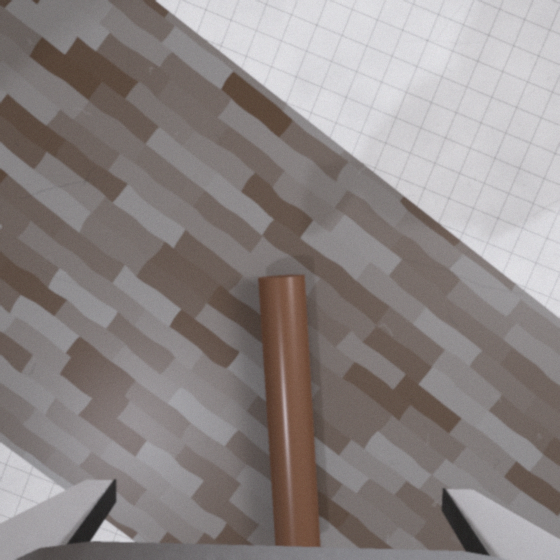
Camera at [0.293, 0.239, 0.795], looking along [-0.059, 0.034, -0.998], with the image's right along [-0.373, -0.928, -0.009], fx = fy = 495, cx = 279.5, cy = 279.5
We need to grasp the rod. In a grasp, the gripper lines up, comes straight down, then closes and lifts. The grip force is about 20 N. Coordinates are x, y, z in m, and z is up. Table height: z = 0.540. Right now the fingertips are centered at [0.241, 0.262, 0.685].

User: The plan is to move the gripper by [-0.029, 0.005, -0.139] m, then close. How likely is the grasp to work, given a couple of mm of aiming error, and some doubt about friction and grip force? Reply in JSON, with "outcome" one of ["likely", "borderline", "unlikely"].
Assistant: {"outcome": "likely"}

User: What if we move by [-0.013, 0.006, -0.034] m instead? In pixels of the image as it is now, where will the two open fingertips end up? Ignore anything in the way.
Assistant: [152, 481] and [401, 488]

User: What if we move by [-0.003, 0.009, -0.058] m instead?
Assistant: [151, 426] and [366, 431]

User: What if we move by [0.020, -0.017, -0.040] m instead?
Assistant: [184, 348] and [428, 354]

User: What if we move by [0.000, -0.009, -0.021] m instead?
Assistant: [172, 441] and [448, 448]

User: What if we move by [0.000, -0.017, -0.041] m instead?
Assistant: [211, 407] and [451, 413]

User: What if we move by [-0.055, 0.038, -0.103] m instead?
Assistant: [164, 518] and [332, 522]

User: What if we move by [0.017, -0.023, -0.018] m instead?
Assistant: [194, 368] and [480, 375]

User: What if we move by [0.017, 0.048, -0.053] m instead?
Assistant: [20, 418] and [242, 424]
